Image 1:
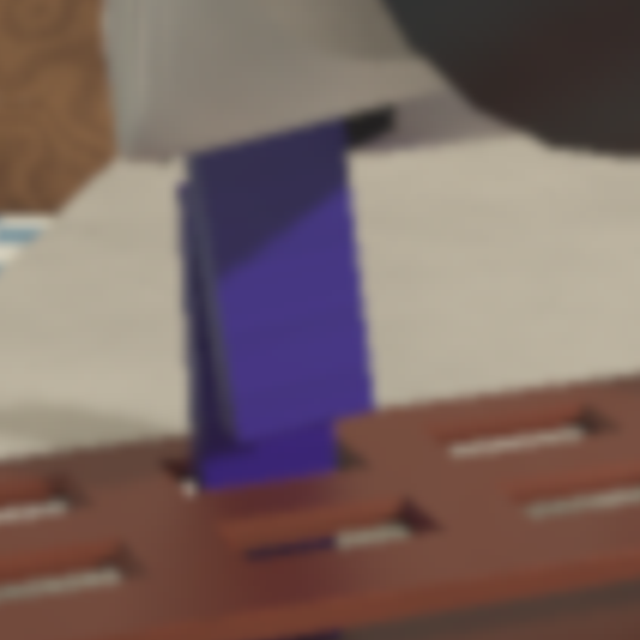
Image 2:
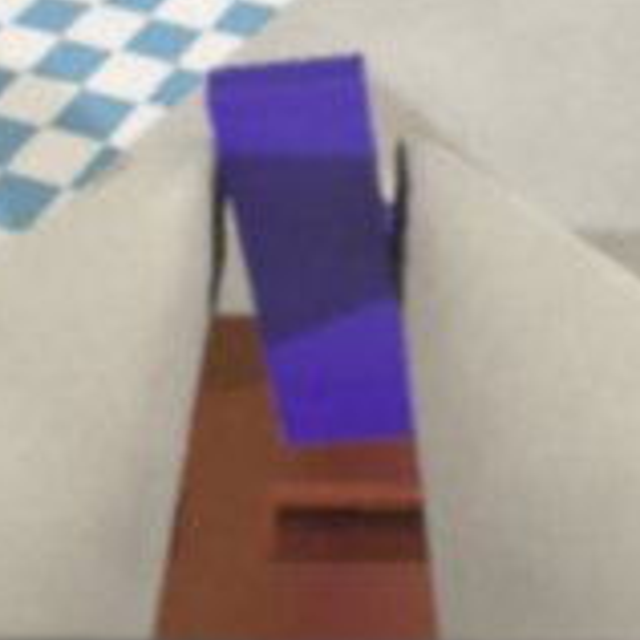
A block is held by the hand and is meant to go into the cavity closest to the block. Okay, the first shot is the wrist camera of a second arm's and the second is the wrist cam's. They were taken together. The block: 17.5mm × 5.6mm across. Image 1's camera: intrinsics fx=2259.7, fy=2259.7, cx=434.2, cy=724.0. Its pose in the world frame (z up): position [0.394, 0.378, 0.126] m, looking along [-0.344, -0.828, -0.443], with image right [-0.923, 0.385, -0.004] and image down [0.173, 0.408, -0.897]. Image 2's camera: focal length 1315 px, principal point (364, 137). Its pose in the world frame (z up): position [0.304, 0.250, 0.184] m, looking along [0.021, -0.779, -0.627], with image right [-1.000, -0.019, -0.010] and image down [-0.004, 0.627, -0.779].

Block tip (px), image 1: (300, 421)
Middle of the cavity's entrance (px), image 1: (329, 526)
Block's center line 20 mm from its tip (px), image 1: (279, 258)
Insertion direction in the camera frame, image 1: [0.00, 0.90, 0.44]
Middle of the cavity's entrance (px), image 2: (351, 522)
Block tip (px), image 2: (350, 425)
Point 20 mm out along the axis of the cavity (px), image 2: (349, 430)
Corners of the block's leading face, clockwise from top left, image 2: (288, 414), (413, 404), (414, 436), (287, 447)
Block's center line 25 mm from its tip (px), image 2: (327, 300)
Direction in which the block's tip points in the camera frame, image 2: [0.11, 0.77, 0.63]
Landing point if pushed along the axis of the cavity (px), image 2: (352, 472)
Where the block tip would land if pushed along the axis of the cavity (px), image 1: (303, 503)
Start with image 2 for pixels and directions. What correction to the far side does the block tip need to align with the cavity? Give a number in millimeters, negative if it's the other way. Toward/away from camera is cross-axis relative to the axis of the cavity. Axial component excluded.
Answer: -8
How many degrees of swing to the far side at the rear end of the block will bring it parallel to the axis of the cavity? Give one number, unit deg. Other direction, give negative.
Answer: 0
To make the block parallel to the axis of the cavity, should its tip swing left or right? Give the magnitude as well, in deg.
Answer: 6° left
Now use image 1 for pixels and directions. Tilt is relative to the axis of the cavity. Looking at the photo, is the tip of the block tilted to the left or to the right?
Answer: To the right.
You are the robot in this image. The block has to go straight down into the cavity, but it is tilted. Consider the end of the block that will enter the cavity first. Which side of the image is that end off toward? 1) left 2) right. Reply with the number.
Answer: 2
